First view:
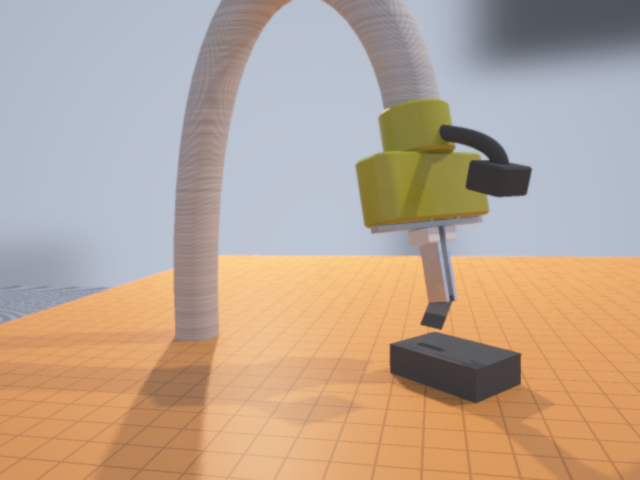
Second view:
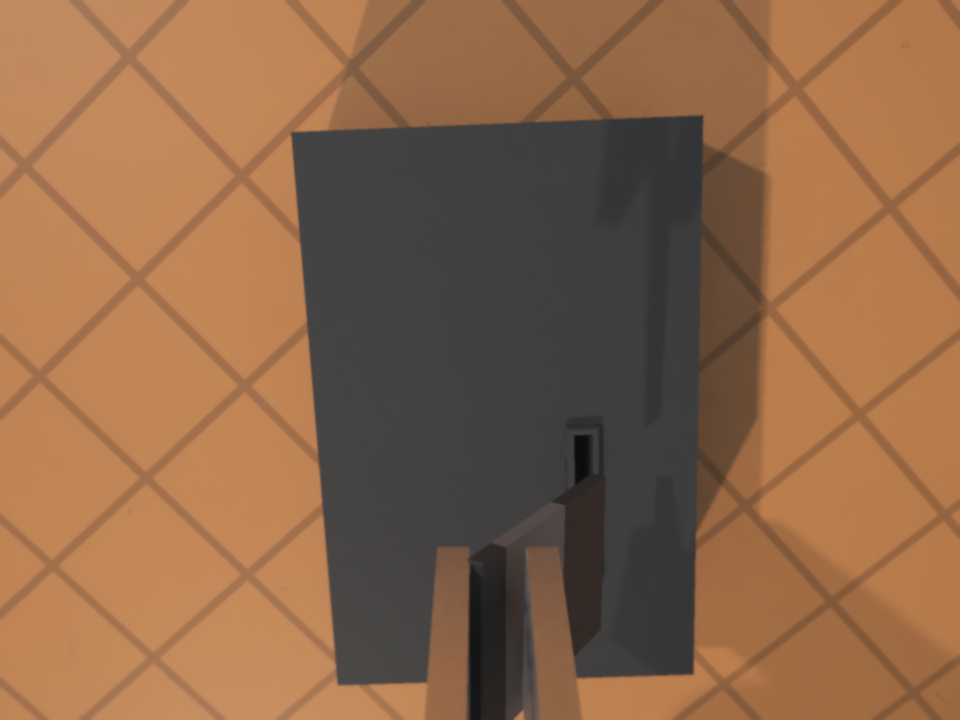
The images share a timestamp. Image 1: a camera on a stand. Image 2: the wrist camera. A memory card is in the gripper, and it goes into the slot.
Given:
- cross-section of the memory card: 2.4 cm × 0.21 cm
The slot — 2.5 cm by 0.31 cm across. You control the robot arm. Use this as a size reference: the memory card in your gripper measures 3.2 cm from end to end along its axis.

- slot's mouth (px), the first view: x=430, y=345
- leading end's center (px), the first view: x=430, y=327
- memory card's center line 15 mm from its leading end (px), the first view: x=436, y=311
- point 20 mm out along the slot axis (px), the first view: x=430, y=323
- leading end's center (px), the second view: x=597, y=552
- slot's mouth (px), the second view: x=584, y=507
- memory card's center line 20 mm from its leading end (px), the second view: x=527, y=612
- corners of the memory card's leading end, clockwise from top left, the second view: x=592, y=473, x=606, y=475, x=601, y=628, x=588, y=624
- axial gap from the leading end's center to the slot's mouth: 16.8 mm
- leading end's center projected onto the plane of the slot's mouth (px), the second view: x=584, y=507
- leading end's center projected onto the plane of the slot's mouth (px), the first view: x=430, y=345

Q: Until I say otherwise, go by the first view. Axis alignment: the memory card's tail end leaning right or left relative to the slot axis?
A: right

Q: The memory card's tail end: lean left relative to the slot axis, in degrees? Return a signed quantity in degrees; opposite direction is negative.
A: -21

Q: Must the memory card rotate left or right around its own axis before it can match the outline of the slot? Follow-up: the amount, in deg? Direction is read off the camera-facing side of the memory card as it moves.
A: 2° right

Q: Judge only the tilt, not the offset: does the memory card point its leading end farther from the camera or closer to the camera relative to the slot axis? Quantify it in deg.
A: 26° closer

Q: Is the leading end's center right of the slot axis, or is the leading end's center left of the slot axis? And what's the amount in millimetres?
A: 0.0 mm
